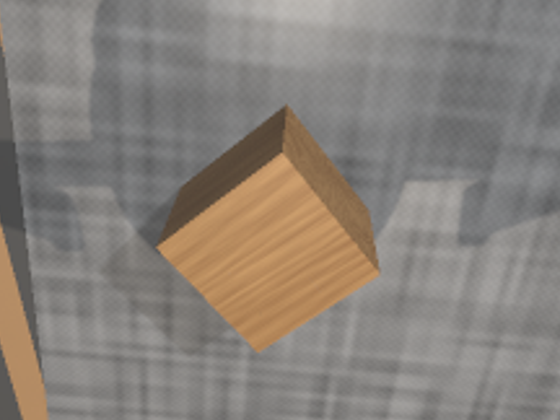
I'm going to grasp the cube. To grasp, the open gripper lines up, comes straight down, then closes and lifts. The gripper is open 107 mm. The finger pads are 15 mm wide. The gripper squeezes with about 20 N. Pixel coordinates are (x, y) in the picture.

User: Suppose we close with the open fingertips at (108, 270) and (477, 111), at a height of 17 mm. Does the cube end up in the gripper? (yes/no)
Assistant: yes
